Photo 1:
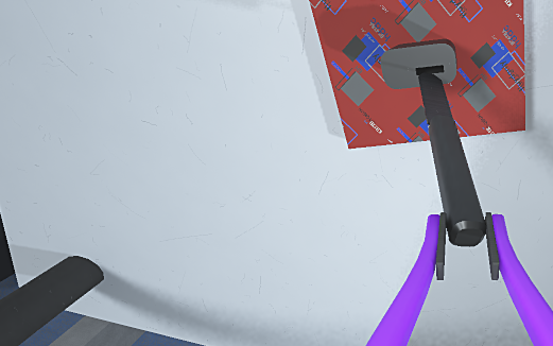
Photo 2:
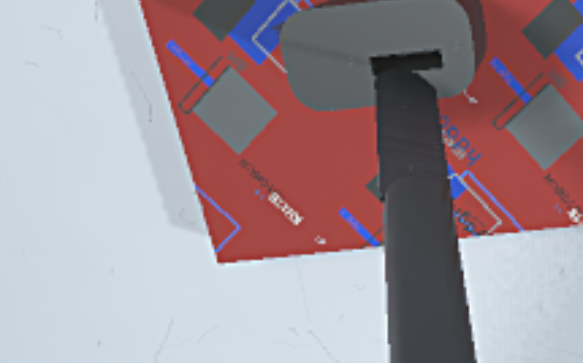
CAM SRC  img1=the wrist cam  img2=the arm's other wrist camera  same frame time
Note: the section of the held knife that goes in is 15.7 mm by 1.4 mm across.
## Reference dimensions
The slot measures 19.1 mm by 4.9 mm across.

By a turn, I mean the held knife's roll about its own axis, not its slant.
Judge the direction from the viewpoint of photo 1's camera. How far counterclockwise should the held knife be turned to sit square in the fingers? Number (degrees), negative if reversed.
+15

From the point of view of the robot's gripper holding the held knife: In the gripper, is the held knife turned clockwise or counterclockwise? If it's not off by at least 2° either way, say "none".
Clockwise

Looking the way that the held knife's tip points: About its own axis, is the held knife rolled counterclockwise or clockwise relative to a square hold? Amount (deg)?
15° clockwise
